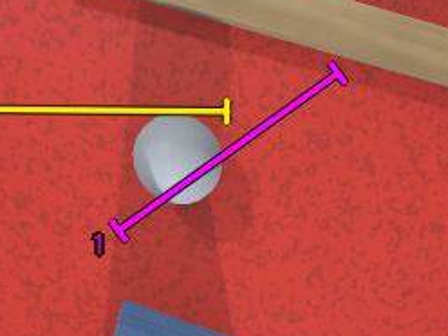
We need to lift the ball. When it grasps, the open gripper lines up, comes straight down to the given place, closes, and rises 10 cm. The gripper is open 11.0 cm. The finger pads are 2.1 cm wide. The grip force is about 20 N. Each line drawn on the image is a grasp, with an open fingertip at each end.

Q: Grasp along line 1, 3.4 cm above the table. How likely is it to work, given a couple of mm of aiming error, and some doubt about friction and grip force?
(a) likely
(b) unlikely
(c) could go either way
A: b
